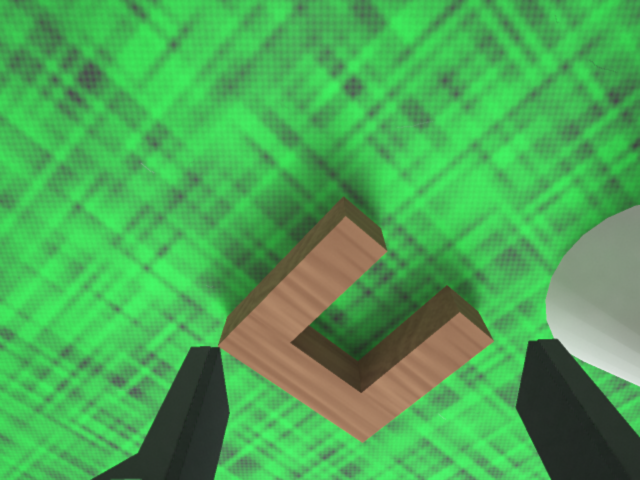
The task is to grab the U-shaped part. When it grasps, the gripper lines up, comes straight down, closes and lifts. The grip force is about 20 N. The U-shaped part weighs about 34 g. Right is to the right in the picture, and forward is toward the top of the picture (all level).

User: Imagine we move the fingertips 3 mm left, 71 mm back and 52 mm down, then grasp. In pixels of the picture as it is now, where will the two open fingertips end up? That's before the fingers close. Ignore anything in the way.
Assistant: (257, 426) and (435, 423)

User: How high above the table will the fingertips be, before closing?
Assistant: 10 mm

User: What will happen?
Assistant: It slips out as the fingers close.
